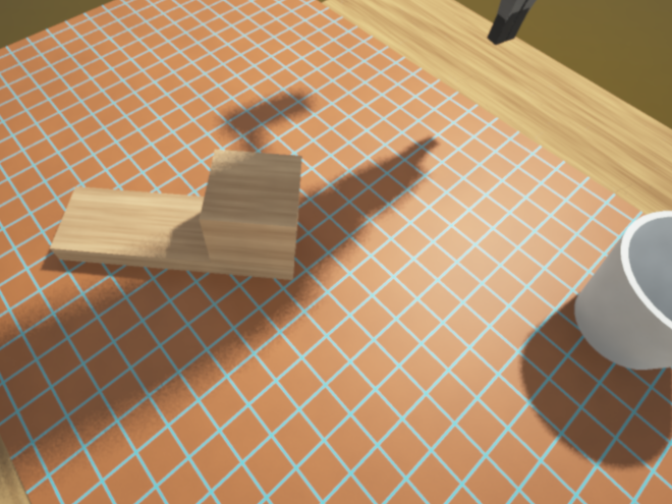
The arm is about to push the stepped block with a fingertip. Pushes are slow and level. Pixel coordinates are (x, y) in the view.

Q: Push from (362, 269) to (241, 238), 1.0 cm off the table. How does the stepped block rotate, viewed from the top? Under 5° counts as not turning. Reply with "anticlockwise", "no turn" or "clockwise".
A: no turn
